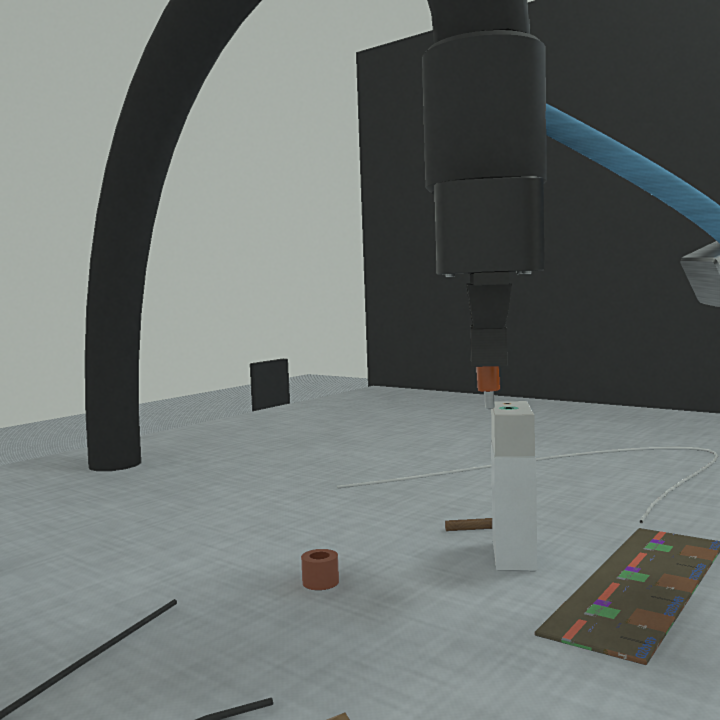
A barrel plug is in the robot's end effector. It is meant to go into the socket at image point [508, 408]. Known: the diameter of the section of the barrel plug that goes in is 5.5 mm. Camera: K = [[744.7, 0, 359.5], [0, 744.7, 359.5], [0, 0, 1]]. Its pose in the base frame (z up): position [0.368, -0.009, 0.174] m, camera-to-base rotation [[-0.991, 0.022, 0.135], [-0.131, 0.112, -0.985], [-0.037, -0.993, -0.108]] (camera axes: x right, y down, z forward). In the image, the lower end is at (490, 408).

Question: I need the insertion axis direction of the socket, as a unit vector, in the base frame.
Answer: [0.00, 0.00, -1.00]
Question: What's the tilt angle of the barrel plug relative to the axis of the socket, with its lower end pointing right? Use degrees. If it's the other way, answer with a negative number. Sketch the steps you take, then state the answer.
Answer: Lower end at (490, 408)
20 mm back along its center line: (487, 373)
If it were straight, that would be at (489, 373)
The difference has a component of 1.5 px left
At about 1.82 px/mm, that's 1.5 / 1.82 = 0.8 mm
Its back end leans asin(0.8 / 20) = 2° that way, so its lower end points right
=> 2
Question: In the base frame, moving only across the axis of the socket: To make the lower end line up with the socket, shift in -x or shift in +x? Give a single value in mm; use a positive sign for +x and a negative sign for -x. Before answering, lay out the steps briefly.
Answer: Move right ≈ 10.7 mm, along [-1.00, 0.05, 0.00]
Move away from the camera ≈ 32.6 mm, along [-0.05, -1.00, 0.00]
x: 10.7 × -1.0 + 32.6 × -0.05 = -12.3 mm
=> -12.3
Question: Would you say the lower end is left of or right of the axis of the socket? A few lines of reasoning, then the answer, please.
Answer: Lower end at (490, 408), socket at (508, 408)
Gap along the axis ≈ 5.6 mm
Pushed straight in, it lands at (490, 418)
Its miss has a component of 18.6 px left
Scale that way ≈ 1.75 px/mm
Offset = 18.6 / 1.75 = 10.6 mm
=> left
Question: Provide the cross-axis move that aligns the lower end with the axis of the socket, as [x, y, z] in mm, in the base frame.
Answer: [-12.3, -32.0, 0.0]
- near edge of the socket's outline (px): (508, 409)
